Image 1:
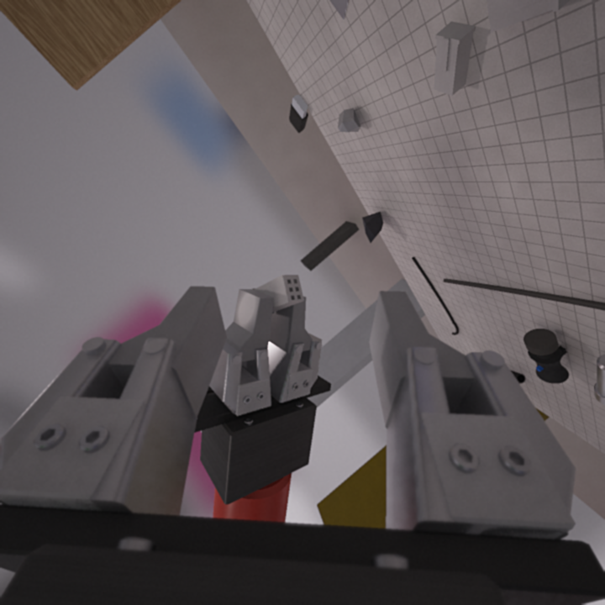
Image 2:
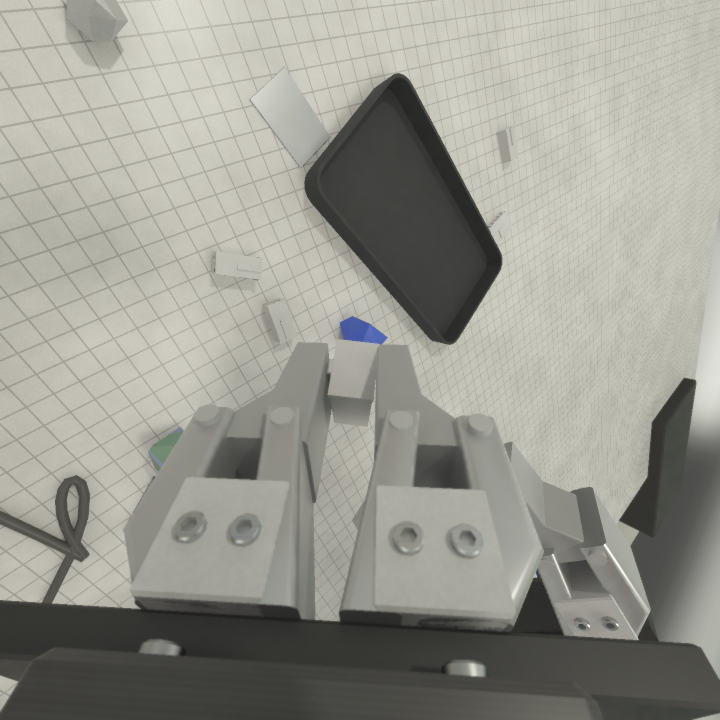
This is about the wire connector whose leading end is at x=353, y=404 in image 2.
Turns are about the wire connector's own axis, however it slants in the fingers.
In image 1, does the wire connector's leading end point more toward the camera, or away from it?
Toward
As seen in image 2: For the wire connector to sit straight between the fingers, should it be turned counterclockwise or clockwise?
Counterclockwise
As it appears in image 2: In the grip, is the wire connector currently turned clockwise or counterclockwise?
Clockwise
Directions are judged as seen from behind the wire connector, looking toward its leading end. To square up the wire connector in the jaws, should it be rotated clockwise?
No
